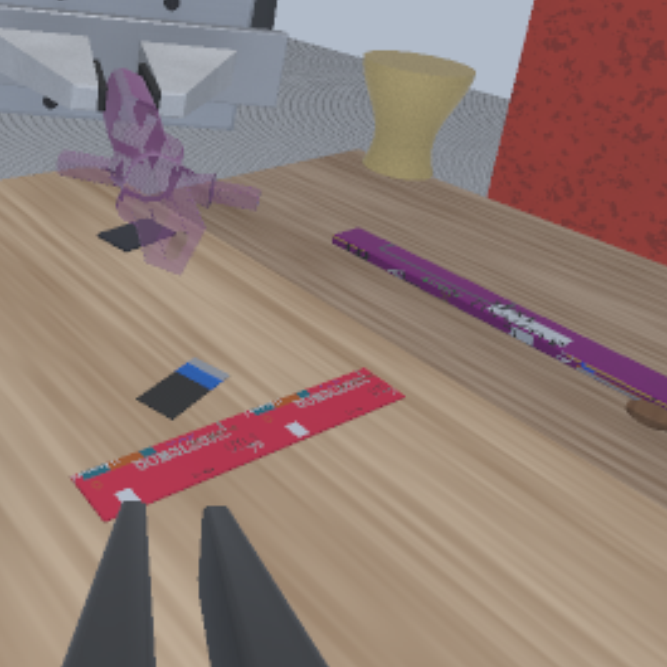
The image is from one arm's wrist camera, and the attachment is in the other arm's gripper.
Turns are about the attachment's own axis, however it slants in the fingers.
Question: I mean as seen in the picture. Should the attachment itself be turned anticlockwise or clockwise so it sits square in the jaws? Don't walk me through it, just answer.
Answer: anticlockwise
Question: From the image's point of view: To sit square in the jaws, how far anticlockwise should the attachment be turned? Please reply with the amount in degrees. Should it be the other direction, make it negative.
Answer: 19
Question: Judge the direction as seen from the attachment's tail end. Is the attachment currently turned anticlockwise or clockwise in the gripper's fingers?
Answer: anticlockwise
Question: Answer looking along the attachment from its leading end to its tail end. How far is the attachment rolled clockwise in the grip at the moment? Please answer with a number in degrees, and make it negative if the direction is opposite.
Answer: 19
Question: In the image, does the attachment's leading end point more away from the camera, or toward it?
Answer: toward
